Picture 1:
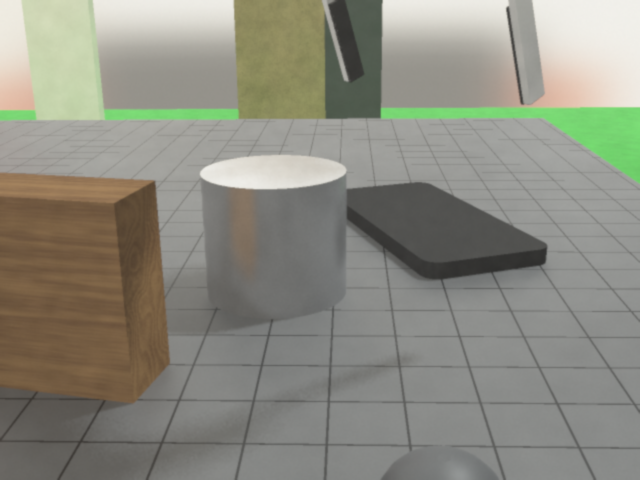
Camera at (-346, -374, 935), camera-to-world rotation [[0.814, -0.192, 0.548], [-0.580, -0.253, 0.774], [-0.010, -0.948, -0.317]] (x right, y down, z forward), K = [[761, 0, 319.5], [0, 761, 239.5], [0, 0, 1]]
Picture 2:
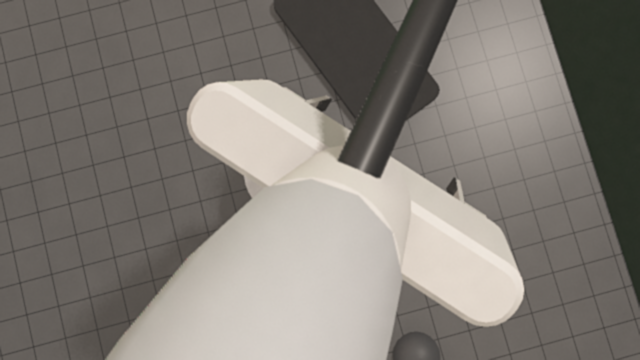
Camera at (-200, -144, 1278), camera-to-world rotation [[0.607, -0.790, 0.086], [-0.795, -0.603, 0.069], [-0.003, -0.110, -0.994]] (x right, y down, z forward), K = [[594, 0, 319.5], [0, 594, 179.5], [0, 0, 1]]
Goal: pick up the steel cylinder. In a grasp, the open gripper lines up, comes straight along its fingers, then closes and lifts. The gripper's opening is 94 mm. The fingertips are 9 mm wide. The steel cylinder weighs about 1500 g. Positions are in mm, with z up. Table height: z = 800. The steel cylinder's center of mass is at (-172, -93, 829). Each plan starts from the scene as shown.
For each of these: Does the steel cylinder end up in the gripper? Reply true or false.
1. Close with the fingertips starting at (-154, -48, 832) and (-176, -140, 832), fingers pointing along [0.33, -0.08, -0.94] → true
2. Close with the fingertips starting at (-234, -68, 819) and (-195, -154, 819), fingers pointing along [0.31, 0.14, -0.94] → false
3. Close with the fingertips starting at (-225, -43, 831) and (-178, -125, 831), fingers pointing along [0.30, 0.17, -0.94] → false
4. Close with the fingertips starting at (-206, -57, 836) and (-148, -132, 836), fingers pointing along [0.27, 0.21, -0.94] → true
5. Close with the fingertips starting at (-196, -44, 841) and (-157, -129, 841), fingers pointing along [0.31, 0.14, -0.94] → true
